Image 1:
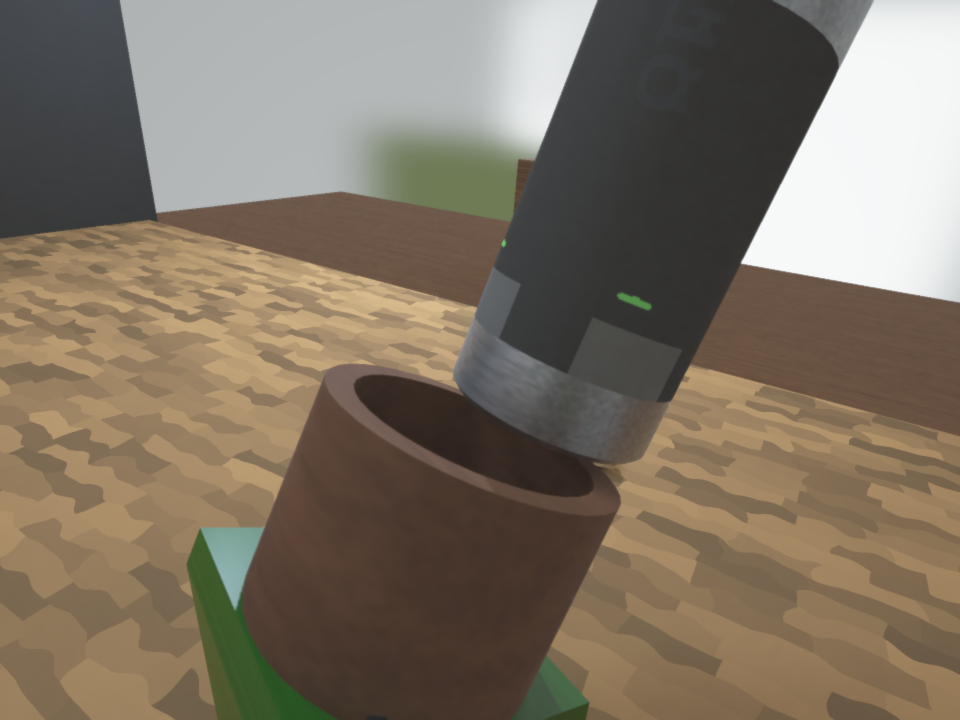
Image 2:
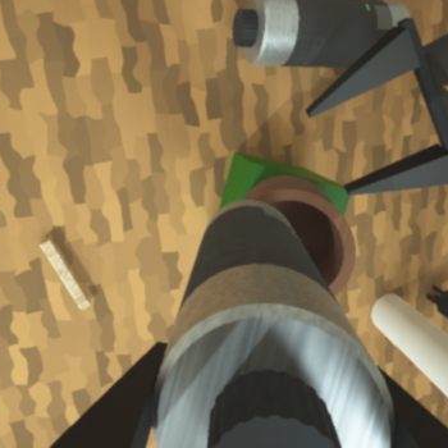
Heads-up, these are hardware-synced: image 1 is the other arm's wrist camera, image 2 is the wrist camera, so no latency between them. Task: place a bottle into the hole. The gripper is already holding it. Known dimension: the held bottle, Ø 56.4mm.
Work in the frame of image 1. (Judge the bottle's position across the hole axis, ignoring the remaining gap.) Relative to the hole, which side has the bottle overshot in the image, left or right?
Right
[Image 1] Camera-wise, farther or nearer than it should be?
Farther
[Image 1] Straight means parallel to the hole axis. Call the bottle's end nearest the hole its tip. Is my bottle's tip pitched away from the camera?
Yes.
